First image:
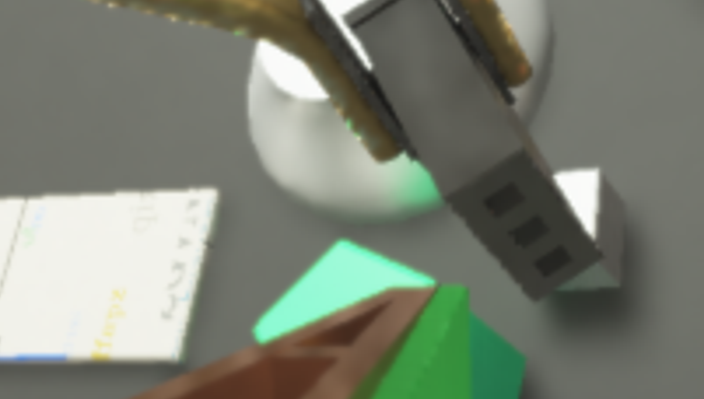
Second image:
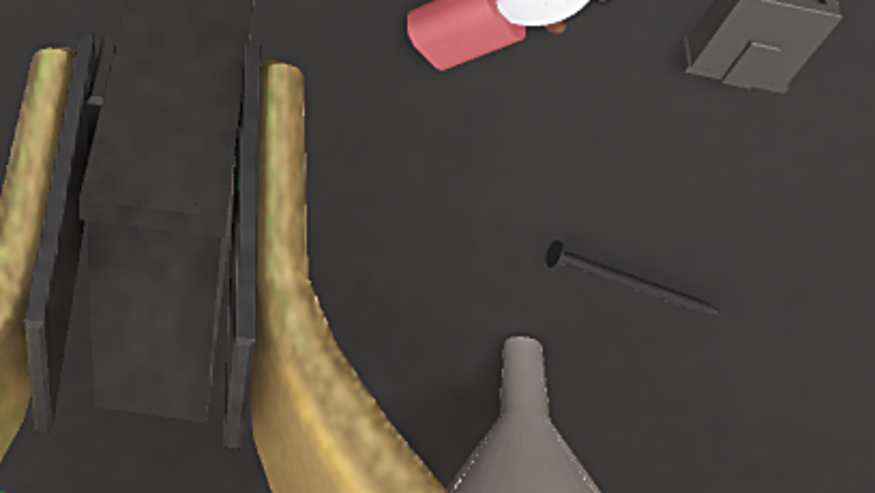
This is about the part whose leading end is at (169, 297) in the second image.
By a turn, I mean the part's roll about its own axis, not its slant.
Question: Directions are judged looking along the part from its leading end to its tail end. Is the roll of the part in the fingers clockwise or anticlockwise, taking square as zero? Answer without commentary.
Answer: anticlockwise

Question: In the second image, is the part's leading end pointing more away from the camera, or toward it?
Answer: away
